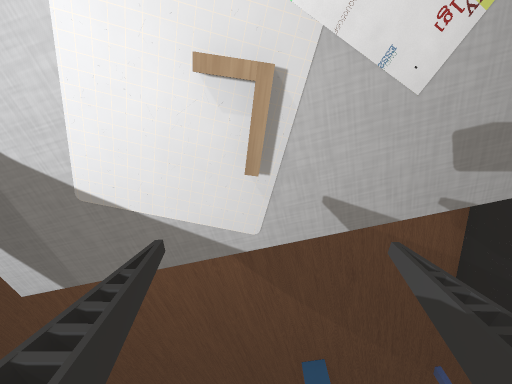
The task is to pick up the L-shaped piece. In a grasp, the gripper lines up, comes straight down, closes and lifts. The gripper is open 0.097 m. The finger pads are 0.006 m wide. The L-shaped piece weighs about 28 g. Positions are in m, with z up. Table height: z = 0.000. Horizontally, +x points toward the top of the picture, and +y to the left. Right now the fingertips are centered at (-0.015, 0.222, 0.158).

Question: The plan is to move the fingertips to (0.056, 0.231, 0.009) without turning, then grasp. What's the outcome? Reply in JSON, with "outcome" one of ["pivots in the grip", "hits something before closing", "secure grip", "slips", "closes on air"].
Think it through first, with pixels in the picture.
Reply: Open fingertips: (200, 73) and (309, 74)
Their height above the table: 0.009 m
Way in: a finger hits the L-shaped piece at (197, 68).
Answer: {"outcome": "hits something before closing"}

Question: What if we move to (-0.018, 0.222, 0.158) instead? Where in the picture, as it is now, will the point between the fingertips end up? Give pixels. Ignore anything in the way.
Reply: (276, 251)

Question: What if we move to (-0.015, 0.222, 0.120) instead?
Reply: (271, 204)
